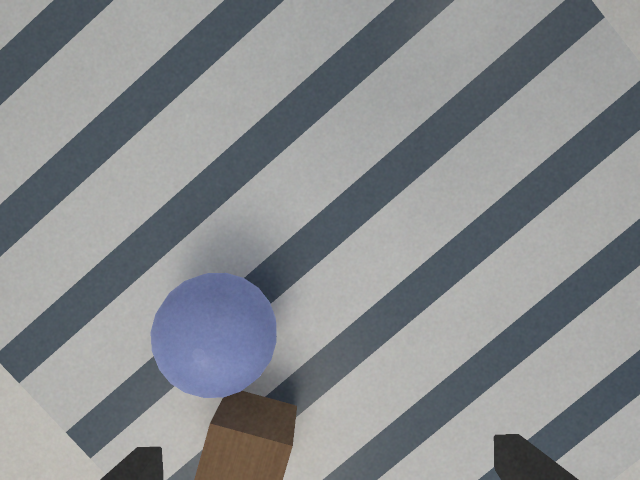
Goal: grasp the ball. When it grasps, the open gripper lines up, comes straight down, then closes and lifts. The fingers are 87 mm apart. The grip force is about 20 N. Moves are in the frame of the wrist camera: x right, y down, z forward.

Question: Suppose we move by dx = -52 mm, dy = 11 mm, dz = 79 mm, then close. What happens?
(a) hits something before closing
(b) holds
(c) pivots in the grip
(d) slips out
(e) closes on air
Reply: d

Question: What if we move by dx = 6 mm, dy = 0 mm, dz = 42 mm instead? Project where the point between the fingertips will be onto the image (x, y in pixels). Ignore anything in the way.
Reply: (341, 397)

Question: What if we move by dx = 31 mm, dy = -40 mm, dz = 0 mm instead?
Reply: (447, 303)

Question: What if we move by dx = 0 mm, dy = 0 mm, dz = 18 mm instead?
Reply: (327, 426)

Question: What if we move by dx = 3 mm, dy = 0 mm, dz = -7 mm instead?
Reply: (339, 471)
